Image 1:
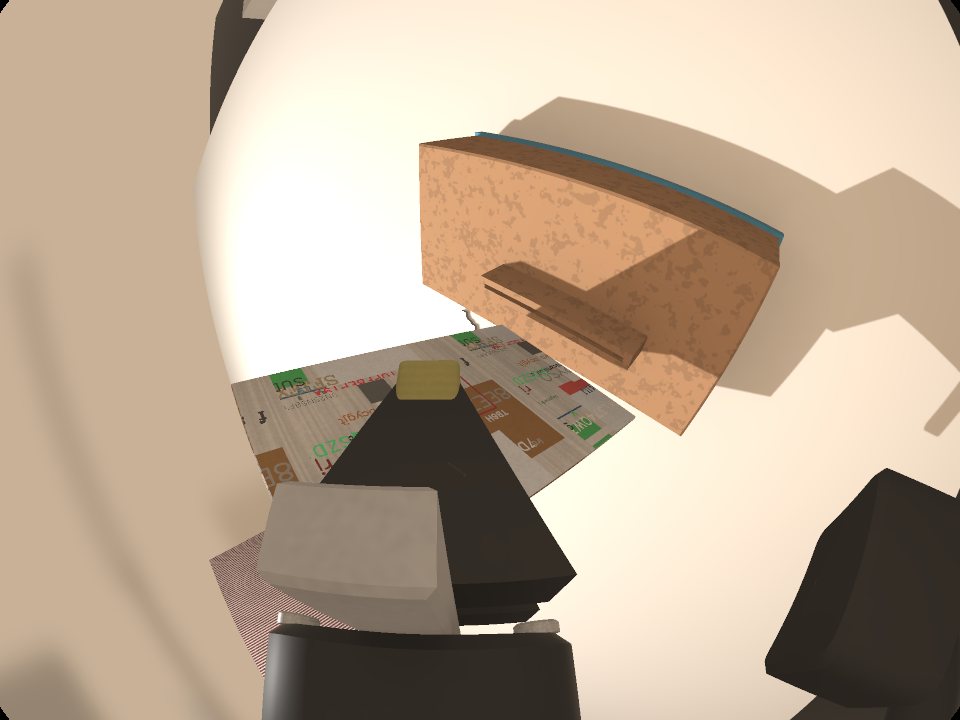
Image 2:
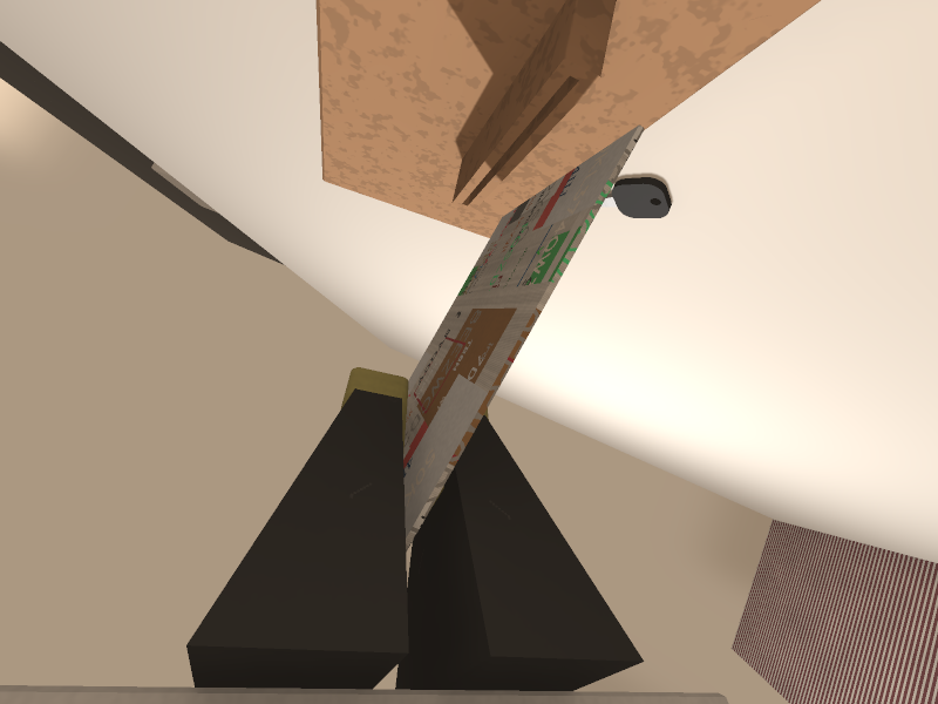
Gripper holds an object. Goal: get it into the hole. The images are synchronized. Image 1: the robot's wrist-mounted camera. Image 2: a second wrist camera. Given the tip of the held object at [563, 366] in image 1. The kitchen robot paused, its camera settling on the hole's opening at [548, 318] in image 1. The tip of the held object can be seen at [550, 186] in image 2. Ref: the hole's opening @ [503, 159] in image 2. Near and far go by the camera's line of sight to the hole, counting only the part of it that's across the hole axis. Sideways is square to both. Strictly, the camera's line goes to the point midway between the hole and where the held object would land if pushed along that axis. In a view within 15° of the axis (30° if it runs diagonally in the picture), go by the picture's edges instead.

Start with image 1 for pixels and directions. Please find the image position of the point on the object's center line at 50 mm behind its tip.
[427, 417]
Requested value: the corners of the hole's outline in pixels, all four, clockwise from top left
[485, 284], [621, 357], [620, 361], [485, 288]
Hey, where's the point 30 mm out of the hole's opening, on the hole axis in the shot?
[487, 365]
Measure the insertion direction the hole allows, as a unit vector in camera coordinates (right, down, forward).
[0.67, -0.48, 0.57]
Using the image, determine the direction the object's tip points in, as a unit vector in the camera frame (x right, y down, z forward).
[0.72, -0.20, 0.66]
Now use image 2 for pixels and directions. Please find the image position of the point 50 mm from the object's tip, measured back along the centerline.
[417, 419]
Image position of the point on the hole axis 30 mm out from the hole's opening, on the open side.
[474, 294]
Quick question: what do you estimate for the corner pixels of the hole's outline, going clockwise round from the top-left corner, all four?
[567, 78], [577, 83], [468, 205], [462, 203]
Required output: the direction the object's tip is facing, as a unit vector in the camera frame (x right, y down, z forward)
[0.49, -0.87, 0.04]
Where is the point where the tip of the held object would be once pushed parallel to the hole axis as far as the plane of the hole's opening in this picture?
[560, 140]
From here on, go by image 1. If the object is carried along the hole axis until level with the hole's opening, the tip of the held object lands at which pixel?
[578, 352]
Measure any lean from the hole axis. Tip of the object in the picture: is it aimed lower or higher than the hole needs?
lower
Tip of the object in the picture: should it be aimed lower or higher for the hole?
higher
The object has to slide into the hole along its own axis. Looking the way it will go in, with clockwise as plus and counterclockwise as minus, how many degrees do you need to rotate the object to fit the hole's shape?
+2°
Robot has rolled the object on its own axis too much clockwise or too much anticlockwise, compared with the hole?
anticlockwise
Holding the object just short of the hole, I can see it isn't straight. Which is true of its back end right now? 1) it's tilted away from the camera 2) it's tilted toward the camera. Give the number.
2
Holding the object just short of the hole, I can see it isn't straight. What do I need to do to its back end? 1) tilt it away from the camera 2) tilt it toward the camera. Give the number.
1
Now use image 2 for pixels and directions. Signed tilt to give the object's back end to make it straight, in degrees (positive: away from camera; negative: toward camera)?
-2°
